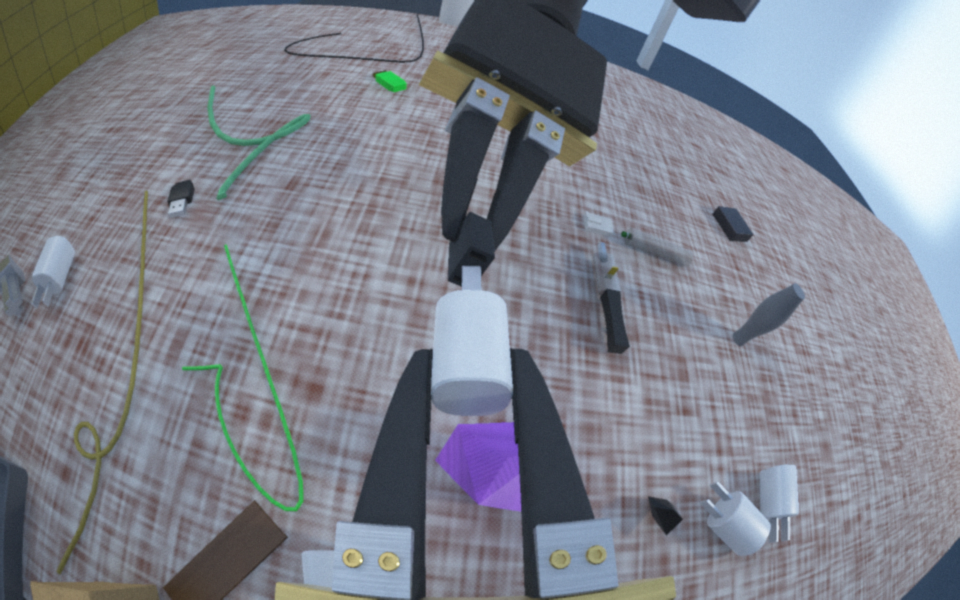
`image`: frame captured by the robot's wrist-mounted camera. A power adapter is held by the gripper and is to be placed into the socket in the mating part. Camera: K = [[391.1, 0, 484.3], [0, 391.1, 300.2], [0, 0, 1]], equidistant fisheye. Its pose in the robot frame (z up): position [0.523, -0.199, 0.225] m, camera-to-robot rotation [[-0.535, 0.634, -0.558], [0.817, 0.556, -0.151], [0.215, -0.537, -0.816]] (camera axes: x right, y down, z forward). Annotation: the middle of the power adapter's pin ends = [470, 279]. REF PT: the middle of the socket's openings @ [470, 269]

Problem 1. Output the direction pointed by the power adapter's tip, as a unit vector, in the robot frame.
[-0.83, -0.54, -0.13]

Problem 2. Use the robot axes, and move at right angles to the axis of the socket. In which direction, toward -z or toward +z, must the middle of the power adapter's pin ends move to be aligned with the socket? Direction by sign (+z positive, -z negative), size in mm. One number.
+3.0

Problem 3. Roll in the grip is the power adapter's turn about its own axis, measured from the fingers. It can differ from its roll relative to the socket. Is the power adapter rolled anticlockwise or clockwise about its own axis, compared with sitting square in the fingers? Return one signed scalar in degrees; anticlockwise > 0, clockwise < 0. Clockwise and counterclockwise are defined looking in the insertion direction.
-3

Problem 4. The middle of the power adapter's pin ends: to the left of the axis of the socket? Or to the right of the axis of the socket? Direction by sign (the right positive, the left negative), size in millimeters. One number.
-0.1

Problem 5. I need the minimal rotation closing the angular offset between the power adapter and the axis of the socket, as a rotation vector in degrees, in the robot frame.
[3, -5, 0]

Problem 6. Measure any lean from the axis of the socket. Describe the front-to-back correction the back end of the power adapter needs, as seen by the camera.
Leaning toward the camera

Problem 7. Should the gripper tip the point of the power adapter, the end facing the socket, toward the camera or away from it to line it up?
Away from it

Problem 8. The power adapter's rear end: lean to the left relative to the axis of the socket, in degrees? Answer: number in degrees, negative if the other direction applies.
+1

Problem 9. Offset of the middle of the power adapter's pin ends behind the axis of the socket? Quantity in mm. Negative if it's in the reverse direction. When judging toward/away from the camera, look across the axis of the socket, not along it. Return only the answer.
+3.2

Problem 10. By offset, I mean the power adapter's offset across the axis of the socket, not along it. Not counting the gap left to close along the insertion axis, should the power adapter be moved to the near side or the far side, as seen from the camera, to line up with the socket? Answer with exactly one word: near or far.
near

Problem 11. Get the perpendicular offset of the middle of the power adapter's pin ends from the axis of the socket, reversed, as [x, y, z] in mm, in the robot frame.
[-0.3, -0.9, 3.0]

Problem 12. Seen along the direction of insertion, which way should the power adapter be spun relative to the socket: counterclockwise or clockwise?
It should be spun clockwise.

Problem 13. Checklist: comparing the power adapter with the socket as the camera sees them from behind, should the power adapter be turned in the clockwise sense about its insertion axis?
Yes

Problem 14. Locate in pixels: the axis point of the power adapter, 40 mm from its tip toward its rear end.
[471, 376]

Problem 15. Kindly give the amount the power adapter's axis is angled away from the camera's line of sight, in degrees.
46°

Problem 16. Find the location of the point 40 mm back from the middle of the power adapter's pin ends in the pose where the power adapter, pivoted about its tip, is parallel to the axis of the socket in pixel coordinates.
[473, 369]

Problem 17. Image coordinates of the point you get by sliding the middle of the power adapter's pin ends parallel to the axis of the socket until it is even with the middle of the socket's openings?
[470, 275]

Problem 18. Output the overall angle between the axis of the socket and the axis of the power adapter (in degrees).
6°
